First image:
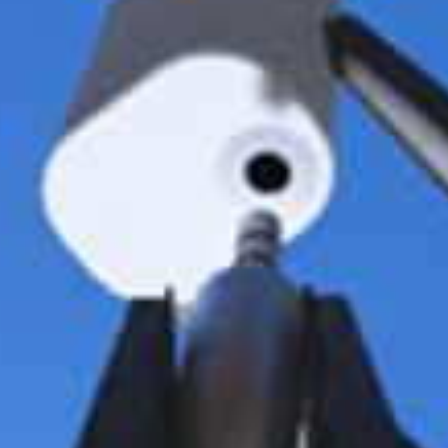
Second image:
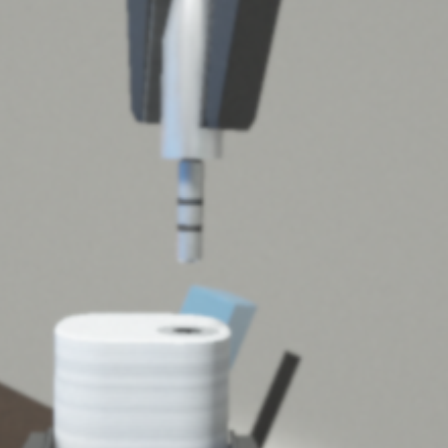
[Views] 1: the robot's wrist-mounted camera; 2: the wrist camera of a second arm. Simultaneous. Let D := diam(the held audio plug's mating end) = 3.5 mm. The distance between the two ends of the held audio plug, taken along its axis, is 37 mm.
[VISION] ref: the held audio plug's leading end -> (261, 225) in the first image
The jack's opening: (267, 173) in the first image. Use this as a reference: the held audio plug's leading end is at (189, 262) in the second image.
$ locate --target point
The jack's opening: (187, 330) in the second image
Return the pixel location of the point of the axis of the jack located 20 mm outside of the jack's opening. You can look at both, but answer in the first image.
(252, 295)
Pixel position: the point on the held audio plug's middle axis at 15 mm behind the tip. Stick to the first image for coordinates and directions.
(248, 324)
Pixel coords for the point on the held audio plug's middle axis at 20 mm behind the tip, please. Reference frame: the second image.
(192, 113)
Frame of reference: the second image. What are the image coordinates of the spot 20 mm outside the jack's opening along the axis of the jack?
(190, 183)
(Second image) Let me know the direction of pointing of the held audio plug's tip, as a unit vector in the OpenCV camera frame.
[-0.02, 1.00, 0.05]
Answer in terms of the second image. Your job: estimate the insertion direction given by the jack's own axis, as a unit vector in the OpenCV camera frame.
[-0.02, 1.00, 0.06]
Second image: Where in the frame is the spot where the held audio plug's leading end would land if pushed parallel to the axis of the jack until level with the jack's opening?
(187, 330)
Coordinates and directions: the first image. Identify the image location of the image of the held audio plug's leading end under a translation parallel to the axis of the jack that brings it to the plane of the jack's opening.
(267, 172)
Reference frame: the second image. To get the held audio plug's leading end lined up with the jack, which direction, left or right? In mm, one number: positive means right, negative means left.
0
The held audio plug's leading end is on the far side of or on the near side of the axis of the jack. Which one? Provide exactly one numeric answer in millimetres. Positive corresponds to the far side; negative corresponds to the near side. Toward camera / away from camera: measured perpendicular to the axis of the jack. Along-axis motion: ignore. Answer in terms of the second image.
0
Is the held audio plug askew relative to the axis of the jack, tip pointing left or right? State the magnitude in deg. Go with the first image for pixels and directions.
0°
